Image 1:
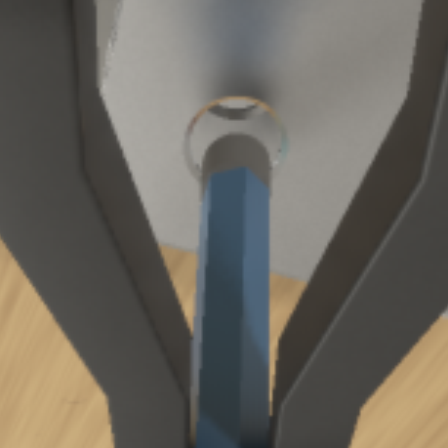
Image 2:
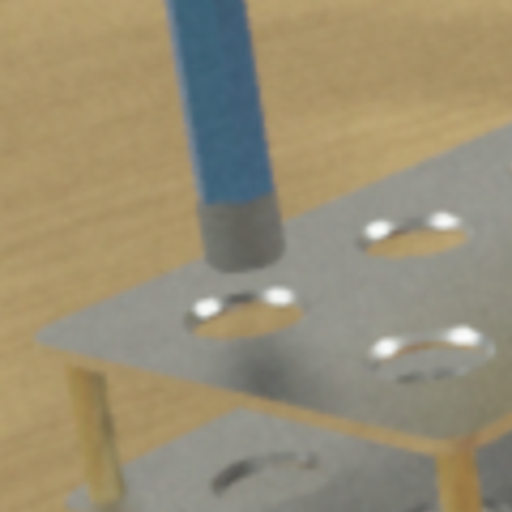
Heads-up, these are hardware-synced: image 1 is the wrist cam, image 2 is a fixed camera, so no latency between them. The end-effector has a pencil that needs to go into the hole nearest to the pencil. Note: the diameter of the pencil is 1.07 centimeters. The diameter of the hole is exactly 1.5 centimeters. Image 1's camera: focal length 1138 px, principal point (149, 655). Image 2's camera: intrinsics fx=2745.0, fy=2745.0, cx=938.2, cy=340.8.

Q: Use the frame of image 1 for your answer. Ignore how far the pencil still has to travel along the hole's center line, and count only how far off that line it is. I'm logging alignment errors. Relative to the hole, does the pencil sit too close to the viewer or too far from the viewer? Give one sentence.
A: It sits too close to the viewer.
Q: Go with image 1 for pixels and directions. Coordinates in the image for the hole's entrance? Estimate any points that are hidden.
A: (235, 148)
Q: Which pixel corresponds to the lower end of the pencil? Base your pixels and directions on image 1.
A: (236, 162)
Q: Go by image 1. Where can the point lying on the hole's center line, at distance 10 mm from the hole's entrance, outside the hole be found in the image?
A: (234, 182)
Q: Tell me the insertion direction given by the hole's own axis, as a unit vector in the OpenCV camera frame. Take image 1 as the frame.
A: [0.06, -0.80, 0.59]
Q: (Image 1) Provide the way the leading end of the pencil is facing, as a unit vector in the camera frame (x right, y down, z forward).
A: [0.06, -0.80, 0.59]
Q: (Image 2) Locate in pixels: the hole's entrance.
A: (246, 314)
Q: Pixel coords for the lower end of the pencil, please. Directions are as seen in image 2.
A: (246, 261)
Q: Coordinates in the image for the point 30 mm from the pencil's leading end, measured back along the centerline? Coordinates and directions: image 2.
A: (212, 46)
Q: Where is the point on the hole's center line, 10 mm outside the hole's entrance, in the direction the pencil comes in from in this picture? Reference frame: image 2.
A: (235, 244)
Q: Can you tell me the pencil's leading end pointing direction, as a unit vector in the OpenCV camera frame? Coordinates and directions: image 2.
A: [0.05, 0.92, 0.38]
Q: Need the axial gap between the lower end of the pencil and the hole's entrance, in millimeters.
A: 7 mm
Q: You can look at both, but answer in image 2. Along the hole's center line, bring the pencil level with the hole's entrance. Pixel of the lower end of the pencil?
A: (254, 309)
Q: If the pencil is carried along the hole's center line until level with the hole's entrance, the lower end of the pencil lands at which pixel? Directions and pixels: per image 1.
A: (237, 138)
